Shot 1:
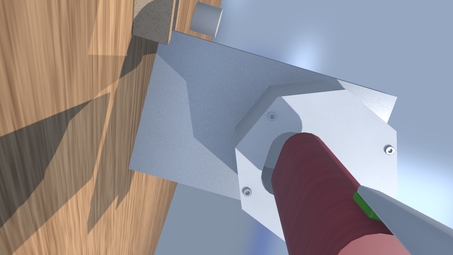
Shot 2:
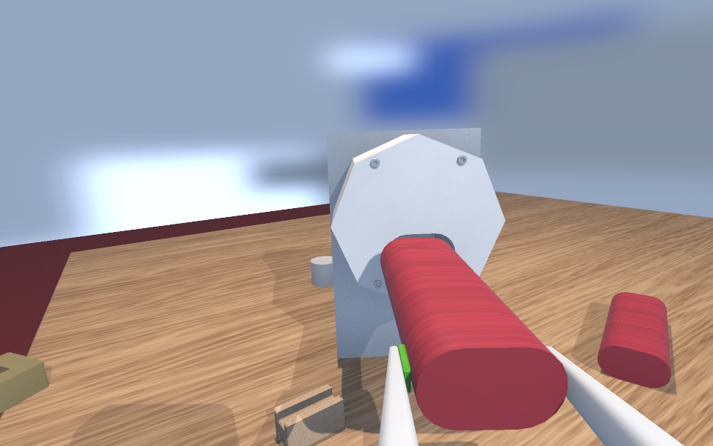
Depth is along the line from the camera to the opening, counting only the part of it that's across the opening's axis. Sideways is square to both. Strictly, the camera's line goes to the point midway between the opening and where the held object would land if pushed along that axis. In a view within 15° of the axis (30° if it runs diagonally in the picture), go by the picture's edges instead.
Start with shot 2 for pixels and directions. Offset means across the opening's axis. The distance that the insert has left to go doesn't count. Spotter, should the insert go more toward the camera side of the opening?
No

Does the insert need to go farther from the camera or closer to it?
Farther from the camera, by 5.2 mm.

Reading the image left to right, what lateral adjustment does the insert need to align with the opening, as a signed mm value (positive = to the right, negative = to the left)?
+3.4 mm

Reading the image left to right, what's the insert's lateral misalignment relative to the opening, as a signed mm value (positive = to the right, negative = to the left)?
-3.4 mm

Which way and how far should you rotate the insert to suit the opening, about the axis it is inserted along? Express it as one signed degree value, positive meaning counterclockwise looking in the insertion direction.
+2°

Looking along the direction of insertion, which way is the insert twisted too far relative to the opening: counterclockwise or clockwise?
clockwise
